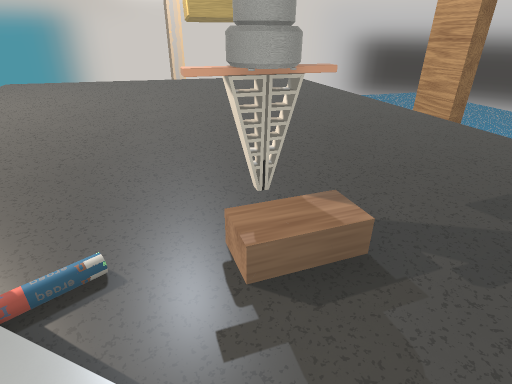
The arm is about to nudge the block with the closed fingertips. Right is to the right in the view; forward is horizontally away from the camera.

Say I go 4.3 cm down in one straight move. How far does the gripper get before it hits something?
About 2.6 cm
